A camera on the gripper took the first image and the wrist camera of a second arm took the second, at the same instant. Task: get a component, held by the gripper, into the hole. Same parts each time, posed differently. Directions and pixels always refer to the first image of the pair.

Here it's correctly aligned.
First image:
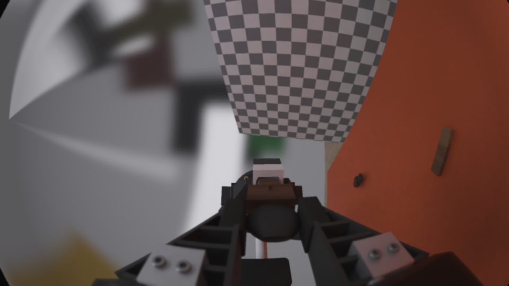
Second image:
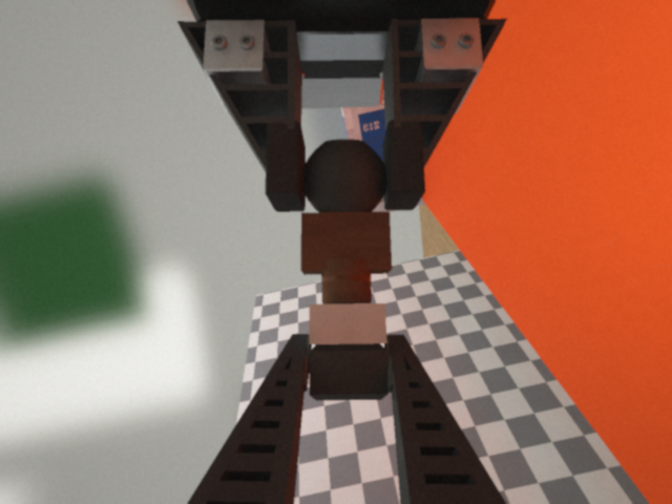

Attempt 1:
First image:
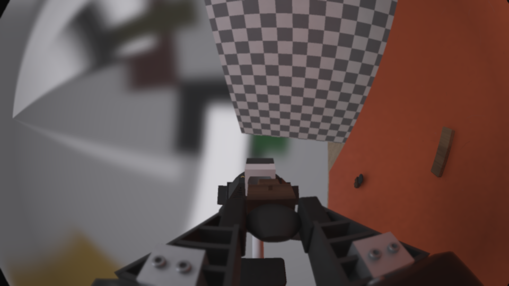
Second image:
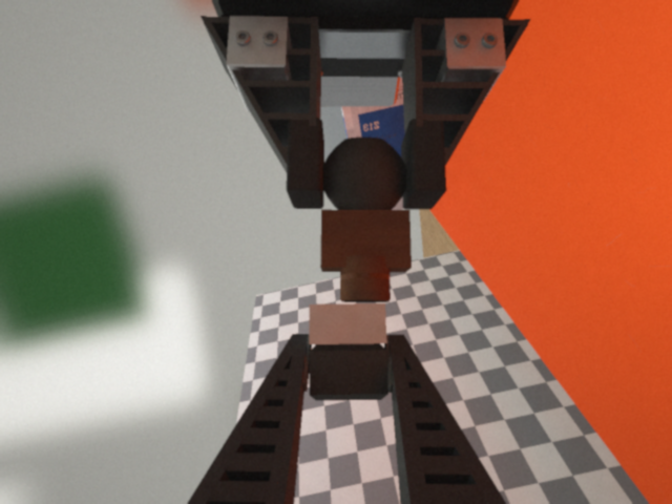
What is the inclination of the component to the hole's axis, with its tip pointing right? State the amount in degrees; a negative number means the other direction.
-1.1
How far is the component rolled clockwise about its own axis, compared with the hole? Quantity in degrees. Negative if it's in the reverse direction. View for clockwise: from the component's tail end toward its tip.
0.0
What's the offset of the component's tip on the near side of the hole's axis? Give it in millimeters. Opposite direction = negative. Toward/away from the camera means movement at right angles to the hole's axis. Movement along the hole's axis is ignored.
-0.4
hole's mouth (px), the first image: (260, 183)
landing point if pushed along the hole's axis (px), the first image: (268, 183)

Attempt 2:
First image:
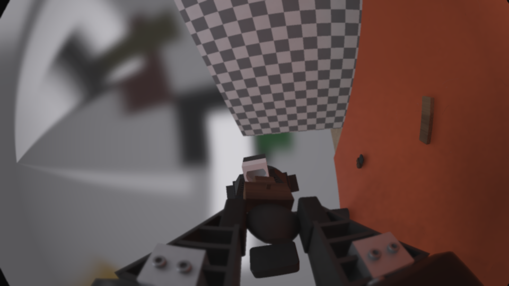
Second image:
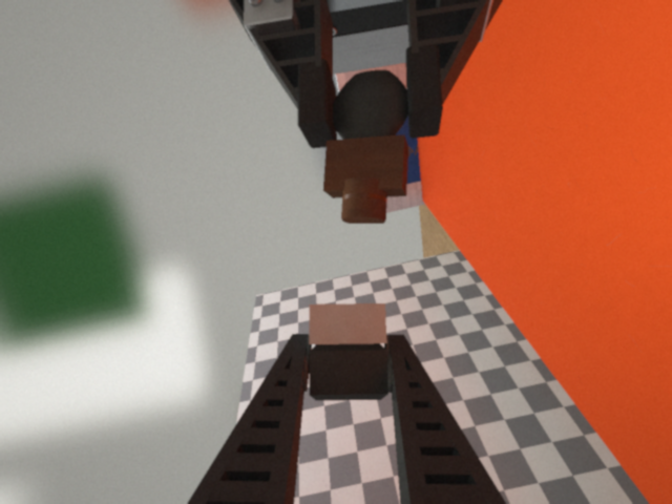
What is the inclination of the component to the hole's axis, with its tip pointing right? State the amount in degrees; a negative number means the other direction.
-5.0
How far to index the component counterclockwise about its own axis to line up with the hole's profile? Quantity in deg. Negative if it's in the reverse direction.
18.1
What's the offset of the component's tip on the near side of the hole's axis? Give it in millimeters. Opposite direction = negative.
8.2
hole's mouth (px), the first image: (256, 175)
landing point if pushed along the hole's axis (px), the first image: (261, 166)

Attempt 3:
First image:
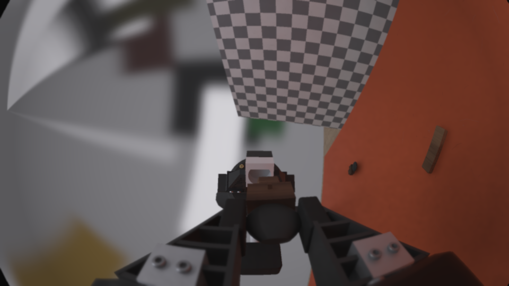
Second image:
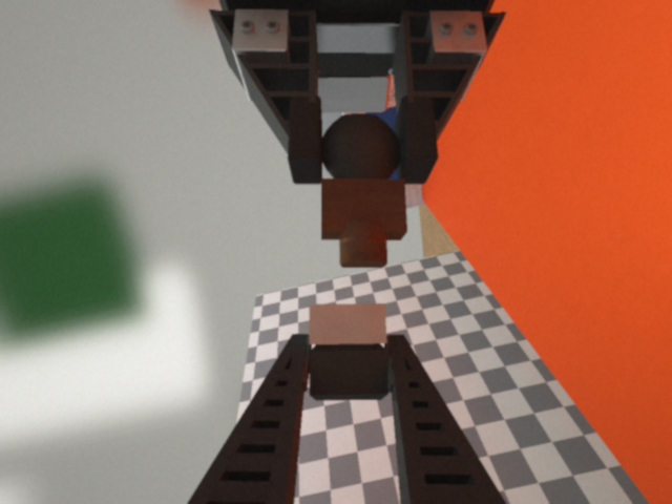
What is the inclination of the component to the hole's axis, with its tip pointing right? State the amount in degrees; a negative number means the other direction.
-0.4
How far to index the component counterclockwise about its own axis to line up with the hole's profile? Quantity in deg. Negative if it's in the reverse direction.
-2.8
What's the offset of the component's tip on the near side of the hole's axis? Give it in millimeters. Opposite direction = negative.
2.1
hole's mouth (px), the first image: (259, 175)
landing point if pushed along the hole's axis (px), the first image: (267, 172)

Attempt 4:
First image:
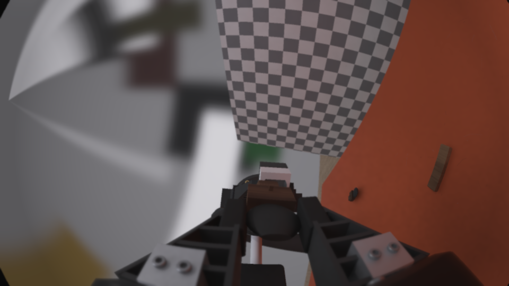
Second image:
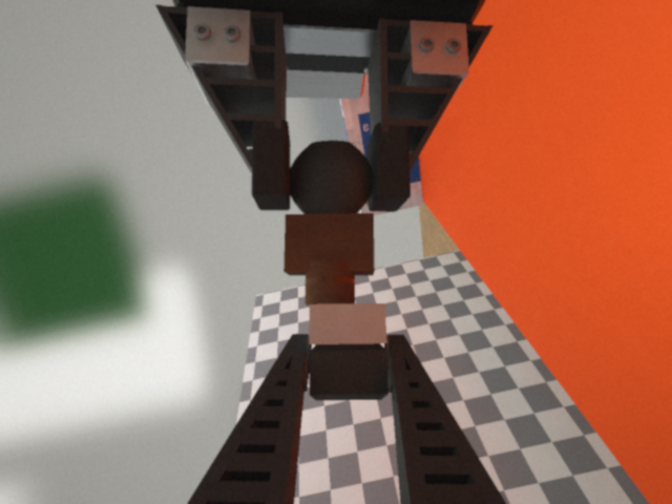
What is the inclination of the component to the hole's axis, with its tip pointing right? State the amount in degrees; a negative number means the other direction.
-0.7
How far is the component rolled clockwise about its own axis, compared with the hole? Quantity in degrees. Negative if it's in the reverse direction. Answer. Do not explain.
2.6
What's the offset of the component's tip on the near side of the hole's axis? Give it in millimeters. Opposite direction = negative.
1.5
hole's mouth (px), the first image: (274, 186)
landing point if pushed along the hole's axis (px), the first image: (267, 185)

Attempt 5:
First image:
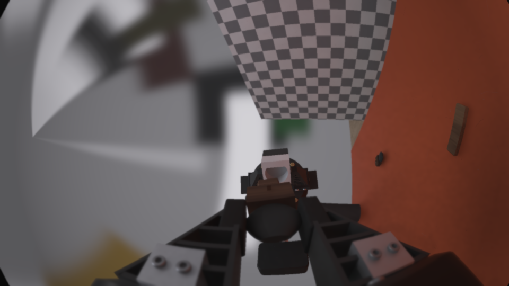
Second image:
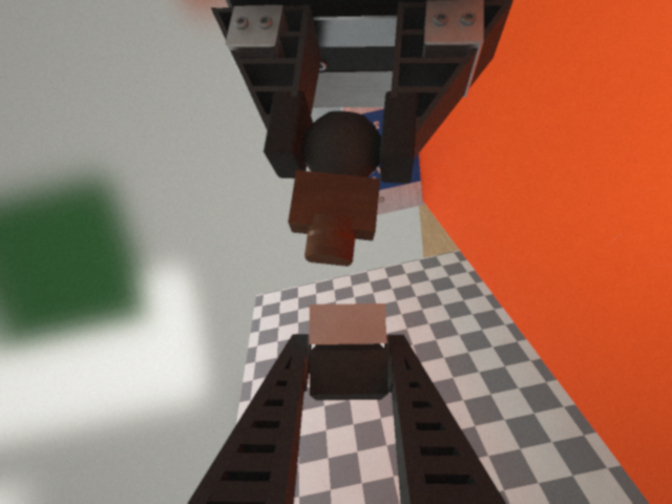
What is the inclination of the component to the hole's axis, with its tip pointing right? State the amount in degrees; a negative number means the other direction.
-6.3
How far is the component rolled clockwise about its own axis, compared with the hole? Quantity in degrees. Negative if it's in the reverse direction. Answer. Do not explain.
0.1
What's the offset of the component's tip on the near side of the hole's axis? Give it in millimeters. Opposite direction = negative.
-0.9
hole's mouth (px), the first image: (276, 173)
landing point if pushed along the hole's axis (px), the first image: (269, 174)
